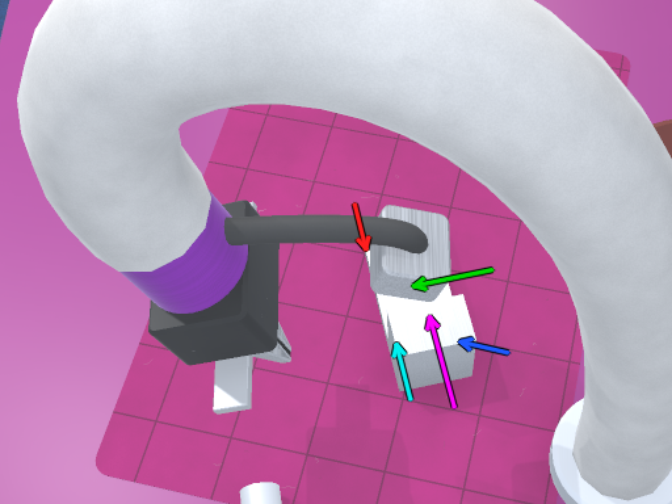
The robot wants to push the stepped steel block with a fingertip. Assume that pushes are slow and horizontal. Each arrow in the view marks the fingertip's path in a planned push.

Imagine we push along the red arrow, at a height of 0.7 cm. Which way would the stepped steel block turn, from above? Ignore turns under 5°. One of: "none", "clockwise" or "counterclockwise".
none
